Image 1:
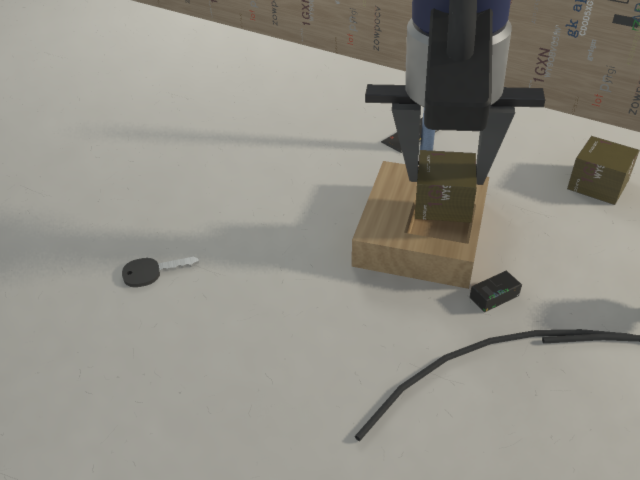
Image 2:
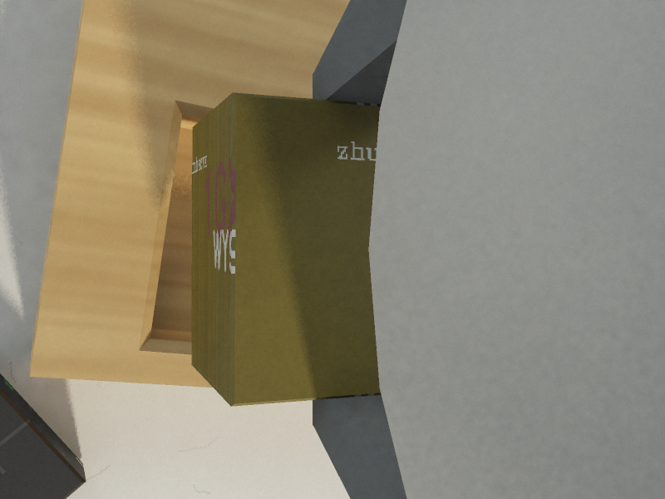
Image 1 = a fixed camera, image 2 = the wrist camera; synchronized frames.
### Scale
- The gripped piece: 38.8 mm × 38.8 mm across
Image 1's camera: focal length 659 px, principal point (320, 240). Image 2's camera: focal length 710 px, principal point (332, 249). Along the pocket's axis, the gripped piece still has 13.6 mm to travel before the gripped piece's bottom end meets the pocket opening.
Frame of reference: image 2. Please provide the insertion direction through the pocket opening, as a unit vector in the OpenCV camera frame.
[-0.38, -0.04, 0.92]

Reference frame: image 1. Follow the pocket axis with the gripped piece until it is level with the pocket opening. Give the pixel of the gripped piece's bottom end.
(441, 217)

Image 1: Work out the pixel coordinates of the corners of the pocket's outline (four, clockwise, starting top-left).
(417, 196), (473, 205), (466, 241), (407, 231)

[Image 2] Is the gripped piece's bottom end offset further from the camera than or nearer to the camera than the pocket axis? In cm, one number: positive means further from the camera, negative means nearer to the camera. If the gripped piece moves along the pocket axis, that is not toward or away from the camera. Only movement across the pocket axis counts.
0.07

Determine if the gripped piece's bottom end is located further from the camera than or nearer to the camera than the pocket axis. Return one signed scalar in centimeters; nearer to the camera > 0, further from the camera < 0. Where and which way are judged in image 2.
-0.07

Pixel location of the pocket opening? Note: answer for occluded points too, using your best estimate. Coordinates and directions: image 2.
(276, 242)

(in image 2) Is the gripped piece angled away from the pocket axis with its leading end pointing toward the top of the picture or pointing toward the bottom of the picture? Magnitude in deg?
down, 1°

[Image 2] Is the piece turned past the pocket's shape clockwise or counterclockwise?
counterclockwise

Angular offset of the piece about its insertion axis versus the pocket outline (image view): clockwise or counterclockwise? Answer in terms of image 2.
counterclockwise

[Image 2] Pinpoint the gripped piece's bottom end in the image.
(303, 246)

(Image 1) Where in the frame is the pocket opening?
(440, 218)

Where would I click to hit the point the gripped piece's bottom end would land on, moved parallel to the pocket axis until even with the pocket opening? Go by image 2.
(279, 244)

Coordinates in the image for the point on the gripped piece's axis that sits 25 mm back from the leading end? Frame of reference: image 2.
(359, 249)

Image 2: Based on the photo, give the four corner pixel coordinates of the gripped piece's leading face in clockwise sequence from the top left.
(191, 127), (405, 140), (403, 352), (191, 364)

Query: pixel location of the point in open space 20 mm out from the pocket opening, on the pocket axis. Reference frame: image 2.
(313, 245)

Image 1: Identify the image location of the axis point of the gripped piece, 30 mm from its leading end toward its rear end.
(447, 169)

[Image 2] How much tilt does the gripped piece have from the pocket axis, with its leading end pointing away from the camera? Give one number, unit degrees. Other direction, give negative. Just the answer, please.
2

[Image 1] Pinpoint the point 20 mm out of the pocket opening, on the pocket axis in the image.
(443, 196)

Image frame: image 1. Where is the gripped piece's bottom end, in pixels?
(443, 202)
